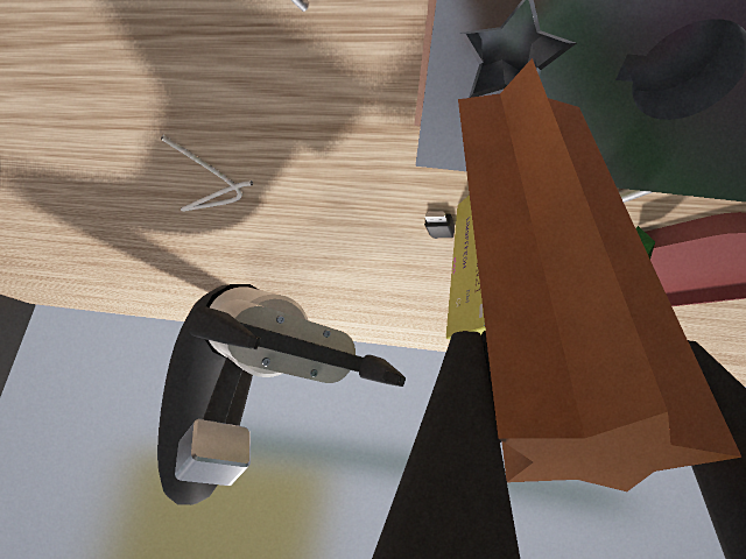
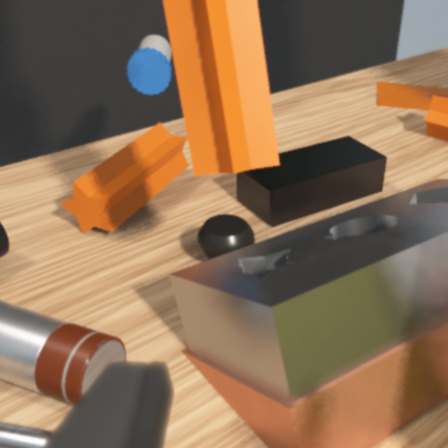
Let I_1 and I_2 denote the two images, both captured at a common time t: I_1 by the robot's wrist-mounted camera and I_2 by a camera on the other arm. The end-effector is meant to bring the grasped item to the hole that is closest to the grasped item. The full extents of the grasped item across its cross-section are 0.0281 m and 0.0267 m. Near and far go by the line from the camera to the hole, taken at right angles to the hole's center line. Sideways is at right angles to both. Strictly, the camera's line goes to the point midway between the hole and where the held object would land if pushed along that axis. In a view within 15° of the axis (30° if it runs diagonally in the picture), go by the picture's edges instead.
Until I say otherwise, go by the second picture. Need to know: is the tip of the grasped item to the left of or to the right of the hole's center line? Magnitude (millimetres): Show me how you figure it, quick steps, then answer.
Tip at [238, 169], hole at [263, 263]
Gap along the axis ≈ 34.1 mm
Pushed straight in, it lands at [259, 265]
Its miss has a component of 4.0 px to the left
Scale that way ≈ 2.83 px/mm
Offset = 4.0 / 2.83 = 1.4 mm
So: left, 1.4 mm
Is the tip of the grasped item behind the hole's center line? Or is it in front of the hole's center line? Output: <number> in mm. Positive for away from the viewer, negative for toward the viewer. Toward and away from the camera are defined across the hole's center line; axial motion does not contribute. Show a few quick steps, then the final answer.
The second picture: tip at [238, 169], hole at [263, 263]
The first picture: tip at [512, 121], hole at [512, 57]
Let g be the gap along the axis, d the offset away from the second picture's camera, and s the offset to the right in the second picture
s ≈ -1.4 mm
In the second picture it looks 32.5 mm out along the axis: 0.96 g + 0.27 d = 32.5
In the first picture it looks -2.1 mm across the axis (right is positive): 0.8 d + 0.59 s = -2.1
Solving: g = 34.3 mm, d = -1.6 mm
So: -1.6
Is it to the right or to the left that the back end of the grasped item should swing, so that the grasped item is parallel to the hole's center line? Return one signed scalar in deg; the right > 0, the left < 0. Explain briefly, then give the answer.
Tip at [238, 169]
30 mm back along its center line: [223, 74]
If it were straight, that would be at [217, 74]
The difference has a component of 5.6 px to the right
At about 3.15 px/mm, that's 5.6 / 3.15 = 1.8 mm
Its back end leans asin(1.8 / 30) = 3° that way, so its tip points to the left
So: -3
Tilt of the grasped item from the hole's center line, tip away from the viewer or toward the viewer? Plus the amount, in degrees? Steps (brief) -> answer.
If it were straight, the grasped item would be seen about 83° from end-on
It's seen about 85° from end-on
Its back end leans 85 - 83 = 2° away from the viewer, so its tip points toward the viewer
So: toward, 2°
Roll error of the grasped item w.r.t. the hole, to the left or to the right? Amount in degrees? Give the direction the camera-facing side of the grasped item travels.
0°
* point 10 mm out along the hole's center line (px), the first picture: [515, 73]
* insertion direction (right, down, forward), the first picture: [0.13, -0.76, 0.64]
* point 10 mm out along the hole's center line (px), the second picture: [257, 236]
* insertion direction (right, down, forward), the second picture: [0.17, 0.92, 0.34]
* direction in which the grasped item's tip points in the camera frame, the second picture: [0.12, 0.95, 0.30]
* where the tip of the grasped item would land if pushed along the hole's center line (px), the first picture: [504, 59]
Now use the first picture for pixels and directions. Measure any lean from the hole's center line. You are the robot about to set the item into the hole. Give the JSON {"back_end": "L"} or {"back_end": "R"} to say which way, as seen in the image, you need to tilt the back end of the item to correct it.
{"back_end": "L"}
